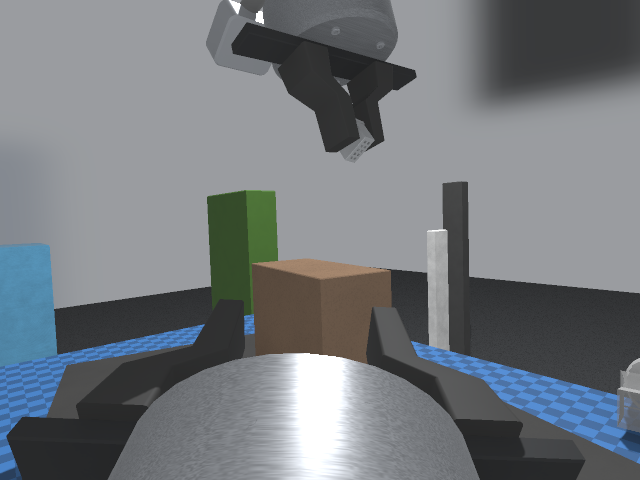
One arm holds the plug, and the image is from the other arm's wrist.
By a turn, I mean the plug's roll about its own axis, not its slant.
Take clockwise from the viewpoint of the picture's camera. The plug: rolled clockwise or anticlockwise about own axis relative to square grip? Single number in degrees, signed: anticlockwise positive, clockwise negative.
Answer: -10.0
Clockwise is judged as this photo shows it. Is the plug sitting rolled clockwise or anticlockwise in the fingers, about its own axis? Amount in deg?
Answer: clockwise, 10.0°
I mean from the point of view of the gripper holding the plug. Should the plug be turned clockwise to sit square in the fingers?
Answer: yes
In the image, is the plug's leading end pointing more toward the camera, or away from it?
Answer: toward
